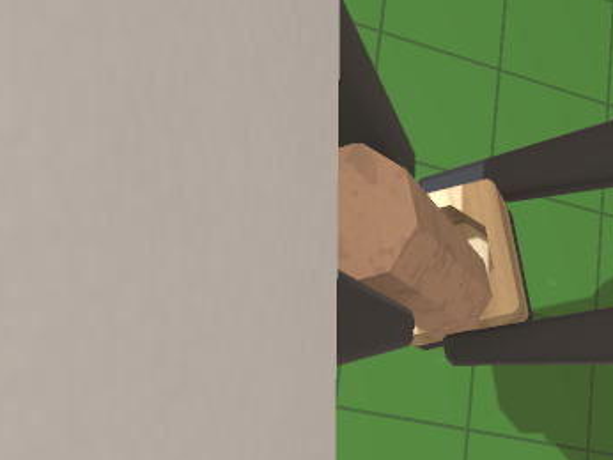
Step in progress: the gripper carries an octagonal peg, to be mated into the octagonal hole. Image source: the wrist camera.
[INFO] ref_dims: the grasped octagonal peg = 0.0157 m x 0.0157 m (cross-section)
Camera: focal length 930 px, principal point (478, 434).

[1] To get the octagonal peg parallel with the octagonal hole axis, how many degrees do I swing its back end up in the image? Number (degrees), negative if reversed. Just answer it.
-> 0
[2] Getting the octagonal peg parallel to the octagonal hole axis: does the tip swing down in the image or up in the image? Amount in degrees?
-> 0 degrees
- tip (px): (445, 289)
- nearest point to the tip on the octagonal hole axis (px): (439, 257)
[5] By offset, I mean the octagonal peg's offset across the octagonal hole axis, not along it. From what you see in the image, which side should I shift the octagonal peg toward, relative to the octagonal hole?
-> The left
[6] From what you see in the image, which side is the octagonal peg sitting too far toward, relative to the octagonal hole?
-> The right
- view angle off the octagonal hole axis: 16 degrees
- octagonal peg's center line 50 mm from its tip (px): (364, 226)
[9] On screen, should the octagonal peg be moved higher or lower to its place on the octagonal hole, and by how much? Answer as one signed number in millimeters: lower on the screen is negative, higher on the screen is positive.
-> +5.8 mm
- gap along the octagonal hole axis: 1.2 mm
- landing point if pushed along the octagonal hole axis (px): (447, 290)
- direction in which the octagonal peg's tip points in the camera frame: [0.17, 0.00, 0.99]
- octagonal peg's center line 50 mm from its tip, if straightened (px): (364, 227)
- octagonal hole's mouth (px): (440, 259)
